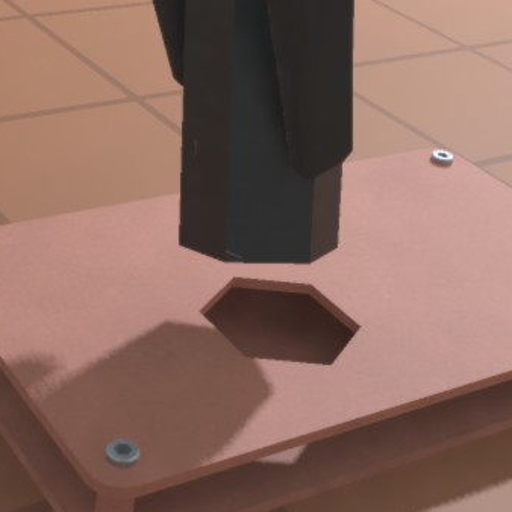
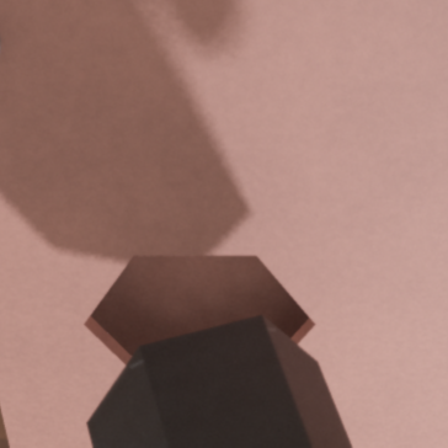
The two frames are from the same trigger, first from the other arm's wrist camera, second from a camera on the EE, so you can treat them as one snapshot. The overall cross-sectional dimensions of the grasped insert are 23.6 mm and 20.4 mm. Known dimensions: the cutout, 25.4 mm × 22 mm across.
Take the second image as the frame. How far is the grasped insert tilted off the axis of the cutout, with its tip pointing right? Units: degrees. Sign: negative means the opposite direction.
-18

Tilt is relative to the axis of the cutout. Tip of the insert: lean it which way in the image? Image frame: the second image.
Right

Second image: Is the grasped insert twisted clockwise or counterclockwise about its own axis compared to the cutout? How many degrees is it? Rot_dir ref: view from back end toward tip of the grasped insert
0°

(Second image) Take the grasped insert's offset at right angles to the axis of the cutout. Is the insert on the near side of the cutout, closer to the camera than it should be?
Yes

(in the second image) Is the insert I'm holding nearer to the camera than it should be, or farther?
It's nearer than it should be.

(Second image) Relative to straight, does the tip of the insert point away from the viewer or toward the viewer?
toward

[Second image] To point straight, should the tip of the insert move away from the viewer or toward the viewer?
away
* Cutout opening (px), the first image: [280, 318]
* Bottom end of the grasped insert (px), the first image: [258, 246]
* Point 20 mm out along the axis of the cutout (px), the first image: [304, 206]
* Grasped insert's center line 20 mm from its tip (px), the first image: [264, 111]
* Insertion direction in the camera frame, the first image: [-0.10, 0.87, 0.49]
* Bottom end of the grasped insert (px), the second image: [204, 391]
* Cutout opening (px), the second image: [199, 324]
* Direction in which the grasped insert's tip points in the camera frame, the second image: [-0.31, -0.68, 0.67]
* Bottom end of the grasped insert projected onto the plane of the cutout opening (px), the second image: [210, 287]
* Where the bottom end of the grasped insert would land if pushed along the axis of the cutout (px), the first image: [243, 321]

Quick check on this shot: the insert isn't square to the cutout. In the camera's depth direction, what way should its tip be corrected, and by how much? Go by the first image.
Away from the camera, 16°

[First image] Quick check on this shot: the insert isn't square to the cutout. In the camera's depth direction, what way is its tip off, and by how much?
Toward the camera, 16°

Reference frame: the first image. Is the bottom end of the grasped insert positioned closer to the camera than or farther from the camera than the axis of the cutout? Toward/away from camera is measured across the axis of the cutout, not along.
Closer

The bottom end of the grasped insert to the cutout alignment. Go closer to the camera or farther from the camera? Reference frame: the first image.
Farther
